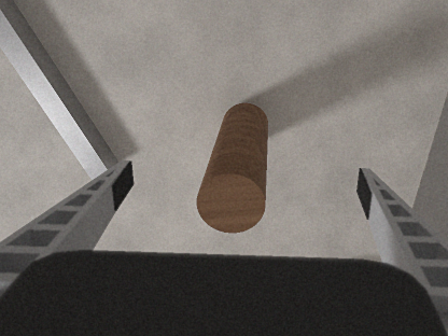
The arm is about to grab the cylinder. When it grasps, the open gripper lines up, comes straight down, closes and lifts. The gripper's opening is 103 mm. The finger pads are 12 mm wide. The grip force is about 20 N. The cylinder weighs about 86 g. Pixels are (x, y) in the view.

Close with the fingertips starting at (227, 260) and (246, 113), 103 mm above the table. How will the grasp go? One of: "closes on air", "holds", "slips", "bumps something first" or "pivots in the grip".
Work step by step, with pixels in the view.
Way in: clear.
The fingers overlap it by 16 mm from their tips.
Width at the pads: 39 mm
Once gripped, the pads press on it head-on.
Weight: about 86 g
Center of mass: (239, 156), 2 mm horizontally from the middle of where it's gripped
The pads can hold that.
Answer: holds
